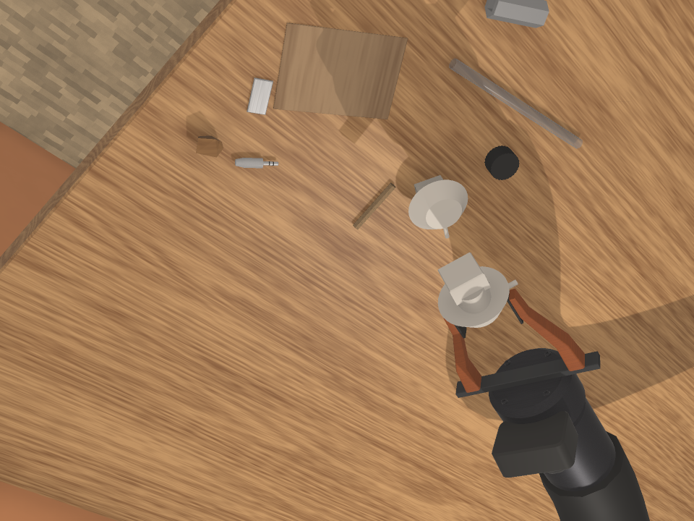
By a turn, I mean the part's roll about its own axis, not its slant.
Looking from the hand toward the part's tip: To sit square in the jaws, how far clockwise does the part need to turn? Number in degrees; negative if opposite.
-24.8
